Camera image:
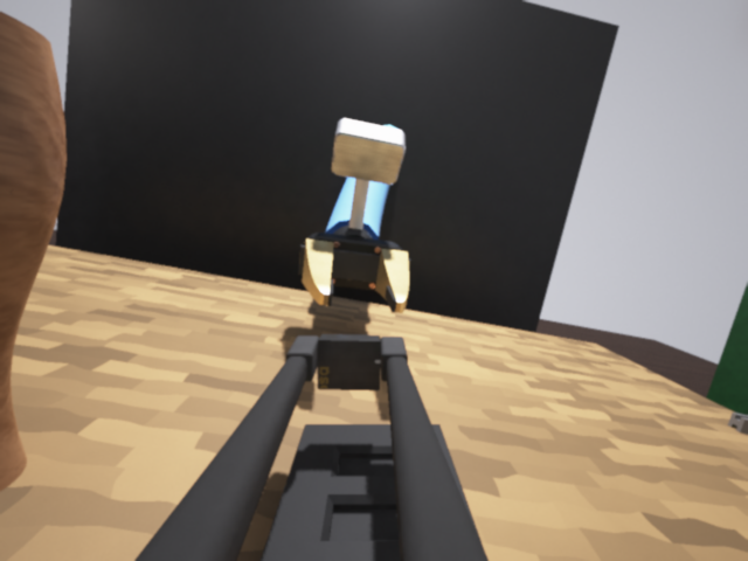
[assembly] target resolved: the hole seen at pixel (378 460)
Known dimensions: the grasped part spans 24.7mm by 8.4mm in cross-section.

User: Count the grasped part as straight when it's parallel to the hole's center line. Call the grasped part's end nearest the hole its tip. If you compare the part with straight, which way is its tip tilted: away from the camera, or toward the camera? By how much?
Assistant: Toward the camera, 5 degrees
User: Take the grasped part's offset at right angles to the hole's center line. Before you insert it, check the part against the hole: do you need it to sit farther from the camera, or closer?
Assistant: Closer
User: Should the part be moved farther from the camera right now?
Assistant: No
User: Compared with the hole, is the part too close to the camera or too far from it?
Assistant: Too far
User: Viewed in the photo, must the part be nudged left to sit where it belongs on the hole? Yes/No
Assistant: No
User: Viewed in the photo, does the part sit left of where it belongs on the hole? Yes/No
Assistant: Yes
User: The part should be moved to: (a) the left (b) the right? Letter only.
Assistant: b
